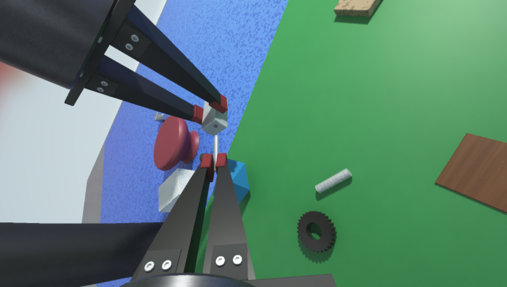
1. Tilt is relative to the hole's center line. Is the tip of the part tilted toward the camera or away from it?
toward
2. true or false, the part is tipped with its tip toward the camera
true
